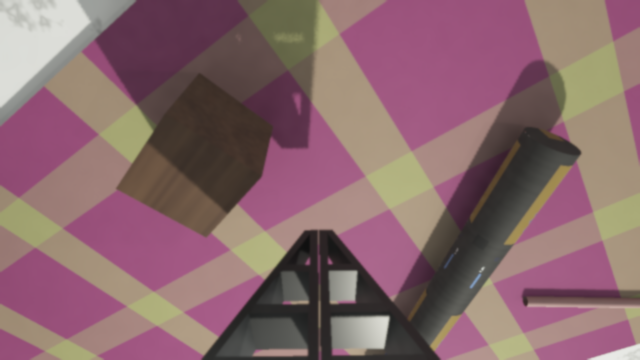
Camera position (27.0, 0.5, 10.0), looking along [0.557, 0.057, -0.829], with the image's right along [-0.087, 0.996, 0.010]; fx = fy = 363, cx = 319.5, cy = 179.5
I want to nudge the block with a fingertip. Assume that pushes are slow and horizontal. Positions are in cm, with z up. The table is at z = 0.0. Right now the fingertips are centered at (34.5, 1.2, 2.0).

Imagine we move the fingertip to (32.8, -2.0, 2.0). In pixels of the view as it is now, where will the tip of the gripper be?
(205, 187)

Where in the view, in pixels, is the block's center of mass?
(202, 154)

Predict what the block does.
It slides, and turns clockwise by about 30° (seen from above).
